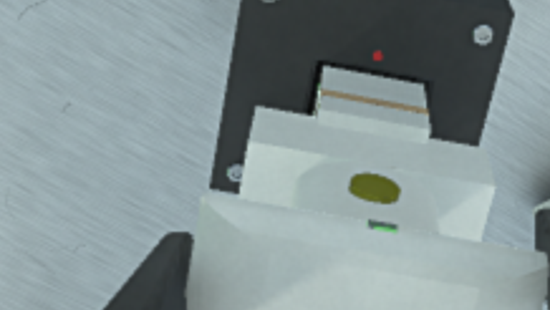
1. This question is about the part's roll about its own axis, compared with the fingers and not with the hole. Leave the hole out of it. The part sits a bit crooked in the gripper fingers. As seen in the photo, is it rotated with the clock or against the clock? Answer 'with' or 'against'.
with
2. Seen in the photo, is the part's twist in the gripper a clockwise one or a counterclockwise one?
It's a clockwise twist.
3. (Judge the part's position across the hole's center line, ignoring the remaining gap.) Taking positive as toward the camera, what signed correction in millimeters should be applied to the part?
-1 mm
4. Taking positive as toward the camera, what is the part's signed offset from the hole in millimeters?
+1 mm
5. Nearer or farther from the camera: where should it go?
farther
